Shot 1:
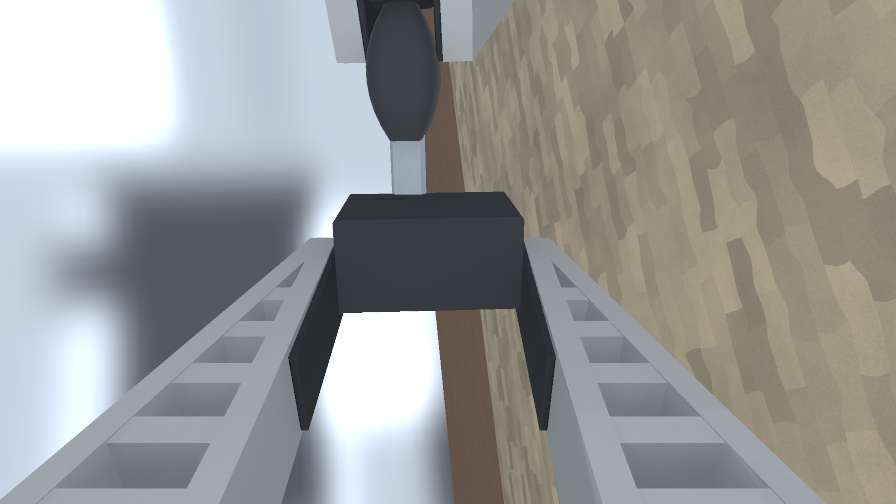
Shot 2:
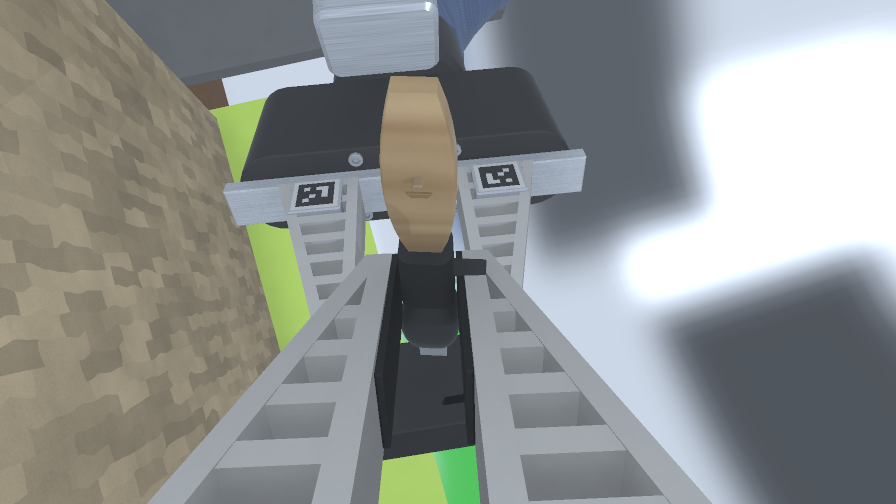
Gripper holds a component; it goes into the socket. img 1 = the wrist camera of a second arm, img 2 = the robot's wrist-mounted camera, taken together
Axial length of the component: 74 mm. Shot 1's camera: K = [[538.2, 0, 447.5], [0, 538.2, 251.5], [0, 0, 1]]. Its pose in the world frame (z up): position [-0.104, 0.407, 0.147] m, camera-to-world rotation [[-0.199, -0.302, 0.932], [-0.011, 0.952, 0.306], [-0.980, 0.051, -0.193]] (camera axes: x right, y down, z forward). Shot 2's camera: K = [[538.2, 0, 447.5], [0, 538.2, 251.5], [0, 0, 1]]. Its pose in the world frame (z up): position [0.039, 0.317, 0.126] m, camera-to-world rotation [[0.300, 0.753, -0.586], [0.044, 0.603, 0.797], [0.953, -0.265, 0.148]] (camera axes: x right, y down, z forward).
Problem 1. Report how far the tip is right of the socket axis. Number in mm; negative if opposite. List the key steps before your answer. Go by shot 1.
Tip at (408, 194), socket at (391, 198)
Gap along the axis ≈ 3.0 mm
Pushed straight in, it lands at (409, 211)
Its miss has a component of 17.4 px right
Scale that way ≈ 5.64 px/mm
Offset = 17.4 / 5.64 = 3.1 mm
Final answer: 3.1

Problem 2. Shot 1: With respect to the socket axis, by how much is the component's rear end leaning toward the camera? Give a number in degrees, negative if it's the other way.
-5

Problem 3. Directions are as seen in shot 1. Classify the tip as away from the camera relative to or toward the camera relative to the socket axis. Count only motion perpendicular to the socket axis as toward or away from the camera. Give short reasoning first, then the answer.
Shot 1: tip at (408, 194), socket at (391, 198)
Shot 2: tip at (433, 353), socket at (457, 399)
Let g be the gap along the axis, d the offset away from shot 1's camera, and s the offset to the right in shot 1
s ≈ 3.1 mm
In shot 1 it looks 0.7 mm out along the axis: 0.98 g + 0.21 d = 0.7
In shot 2 it looks 10.0 mm out along the axis: 0.38 g - 0.91 d - 0.17 s = 10.0
Solving: g = 2.9 mm, d = -10.3 mm
Final answer: toward

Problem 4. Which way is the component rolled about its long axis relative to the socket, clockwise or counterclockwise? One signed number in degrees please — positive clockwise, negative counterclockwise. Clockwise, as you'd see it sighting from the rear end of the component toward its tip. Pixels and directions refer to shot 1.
12
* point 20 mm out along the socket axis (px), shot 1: (386, 87)
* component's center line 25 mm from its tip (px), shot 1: (402, 34)
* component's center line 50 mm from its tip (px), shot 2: (423, 218)
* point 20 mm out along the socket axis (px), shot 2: (455, 357)
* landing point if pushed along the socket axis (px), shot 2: (434, 359)
